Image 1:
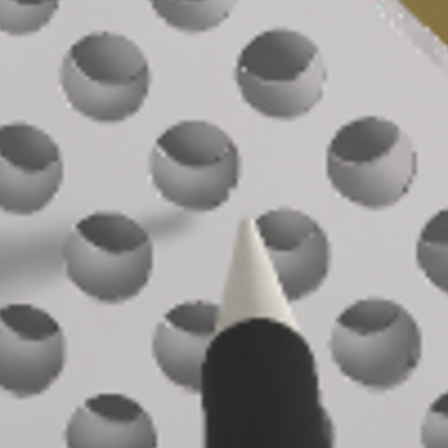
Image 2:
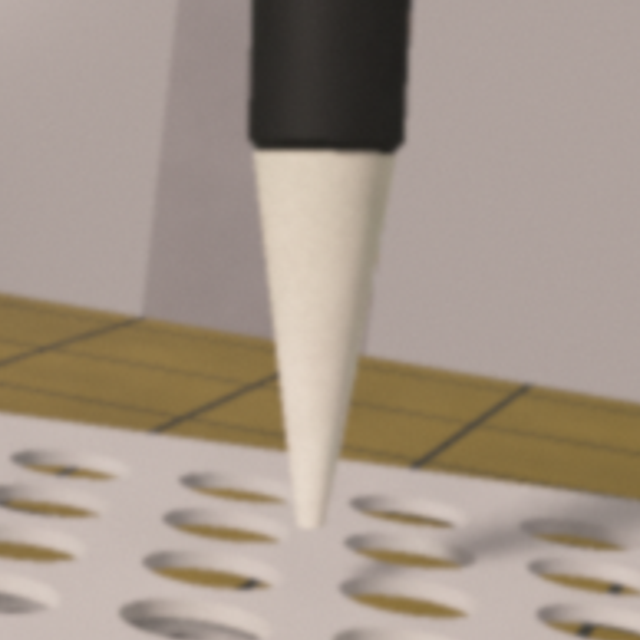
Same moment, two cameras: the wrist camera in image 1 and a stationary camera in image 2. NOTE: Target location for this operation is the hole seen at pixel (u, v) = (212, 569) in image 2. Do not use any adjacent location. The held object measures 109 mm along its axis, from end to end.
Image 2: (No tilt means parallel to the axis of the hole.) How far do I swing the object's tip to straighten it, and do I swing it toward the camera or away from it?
6°, away from the camera
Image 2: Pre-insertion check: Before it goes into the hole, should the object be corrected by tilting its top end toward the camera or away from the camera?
Its top end should be tilted 6° toward the camera.
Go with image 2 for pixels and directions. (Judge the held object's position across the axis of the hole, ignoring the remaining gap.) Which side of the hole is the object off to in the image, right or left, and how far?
Right, 7.9 mm
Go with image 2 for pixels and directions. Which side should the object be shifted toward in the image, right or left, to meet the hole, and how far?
Left, 7.9 mm
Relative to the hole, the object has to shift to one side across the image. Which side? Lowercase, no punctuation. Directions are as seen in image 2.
left
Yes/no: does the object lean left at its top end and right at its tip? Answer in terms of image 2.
yes
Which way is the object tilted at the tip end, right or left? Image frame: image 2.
Right
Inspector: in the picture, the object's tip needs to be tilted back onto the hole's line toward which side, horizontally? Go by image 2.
Left
